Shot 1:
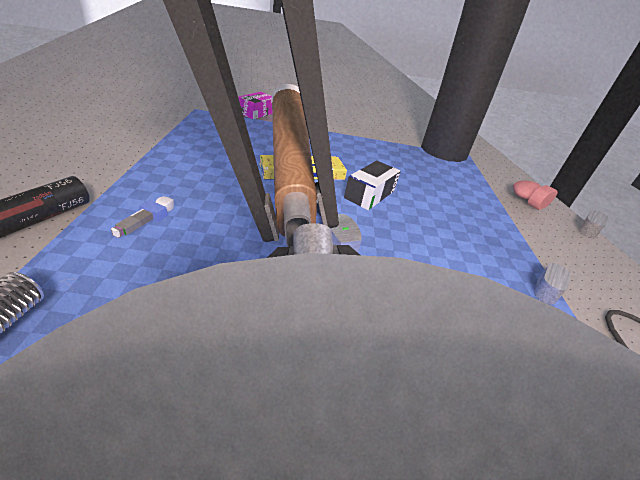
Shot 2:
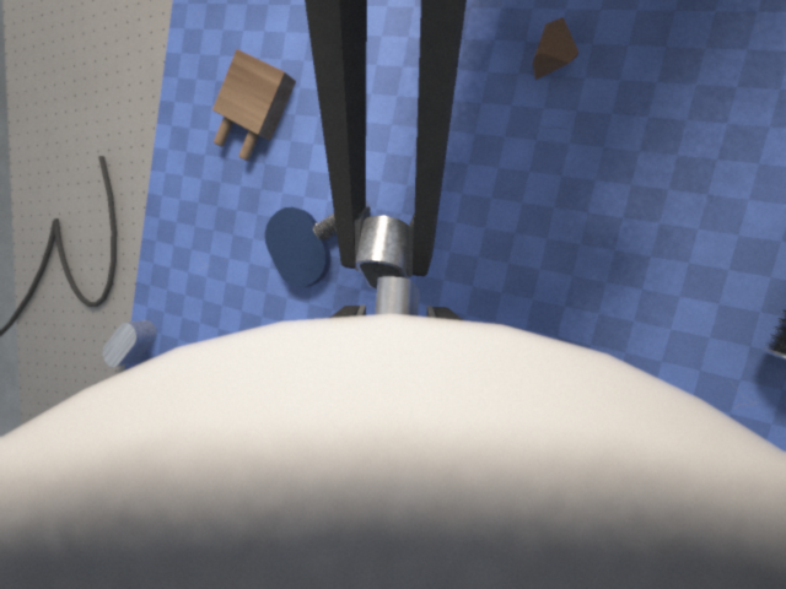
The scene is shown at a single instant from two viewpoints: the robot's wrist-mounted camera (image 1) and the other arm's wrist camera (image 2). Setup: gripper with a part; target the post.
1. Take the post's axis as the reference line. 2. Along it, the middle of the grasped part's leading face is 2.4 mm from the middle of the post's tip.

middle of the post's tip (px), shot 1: (298, 237)
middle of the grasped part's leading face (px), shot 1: (313, 244)
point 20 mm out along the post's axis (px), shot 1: (301, 278)
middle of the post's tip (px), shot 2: (400, 285)
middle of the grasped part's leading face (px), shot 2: (383, 278)
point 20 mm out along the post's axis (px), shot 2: (404, 225)
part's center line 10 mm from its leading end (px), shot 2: (388, 250)
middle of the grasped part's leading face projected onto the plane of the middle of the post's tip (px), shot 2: (382, 285)
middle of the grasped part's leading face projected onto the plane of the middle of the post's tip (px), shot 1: (312, 239)

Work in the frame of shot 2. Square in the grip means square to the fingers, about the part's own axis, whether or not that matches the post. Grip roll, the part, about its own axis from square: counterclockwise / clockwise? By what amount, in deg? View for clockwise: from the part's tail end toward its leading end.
0°

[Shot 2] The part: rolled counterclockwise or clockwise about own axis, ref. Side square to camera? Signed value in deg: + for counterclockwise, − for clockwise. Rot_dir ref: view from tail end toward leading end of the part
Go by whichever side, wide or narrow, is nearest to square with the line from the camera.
-11

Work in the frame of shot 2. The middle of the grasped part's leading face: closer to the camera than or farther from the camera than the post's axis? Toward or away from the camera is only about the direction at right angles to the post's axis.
farther

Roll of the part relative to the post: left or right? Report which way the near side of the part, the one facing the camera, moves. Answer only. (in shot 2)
right

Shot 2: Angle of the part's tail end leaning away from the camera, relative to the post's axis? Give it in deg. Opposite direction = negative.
7

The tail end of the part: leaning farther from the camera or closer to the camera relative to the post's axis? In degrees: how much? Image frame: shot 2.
farther, 7°

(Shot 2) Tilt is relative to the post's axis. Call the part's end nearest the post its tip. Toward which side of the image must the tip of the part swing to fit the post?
Right

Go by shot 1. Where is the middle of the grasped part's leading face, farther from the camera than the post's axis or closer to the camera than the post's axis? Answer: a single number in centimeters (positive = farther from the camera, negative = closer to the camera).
0.24

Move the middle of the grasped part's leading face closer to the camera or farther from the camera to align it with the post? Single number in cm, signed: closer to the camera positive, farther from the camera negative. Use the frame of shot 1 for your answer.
0.24
